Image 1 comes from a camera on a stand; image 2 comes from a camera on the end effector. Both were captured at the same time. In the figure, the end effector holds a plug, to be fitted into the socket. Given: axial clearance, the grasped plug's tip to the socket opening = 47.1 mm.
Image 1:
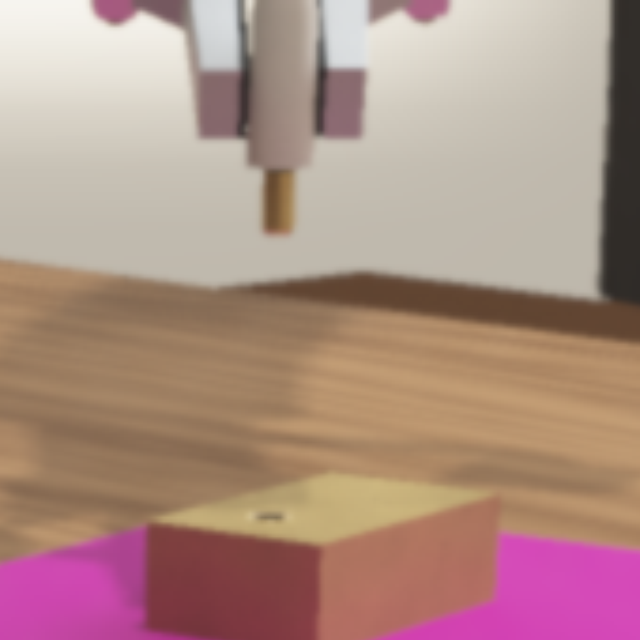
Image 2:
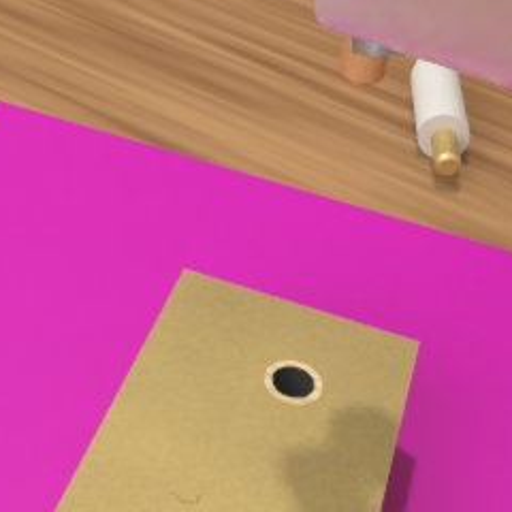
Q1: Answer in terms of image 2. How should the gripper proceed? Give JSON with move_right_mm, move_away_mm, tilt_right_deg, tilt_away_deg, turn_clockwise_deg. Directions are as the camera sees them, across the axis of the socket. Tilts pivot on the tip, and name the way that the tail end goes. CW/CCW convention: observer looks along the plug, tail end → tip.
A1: {"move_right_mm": 0.1, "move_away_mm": -0.1, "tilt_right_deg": 0, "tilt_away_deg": 0, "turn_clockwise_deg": 0}
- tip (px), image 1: (277, 234)
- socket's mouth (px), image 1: (269, 516)
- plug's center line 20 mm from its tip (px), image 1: (281, 109)
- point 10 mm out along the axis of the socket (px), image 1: (271, 457)
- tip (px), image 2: (360, 77)
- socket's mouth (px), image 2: (293, 382)
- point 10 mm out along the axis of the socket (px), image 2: (306, 322)
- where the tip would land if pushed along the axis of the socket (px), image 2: (293, 381)
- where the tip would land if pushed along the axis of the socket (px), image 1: (269, 516)
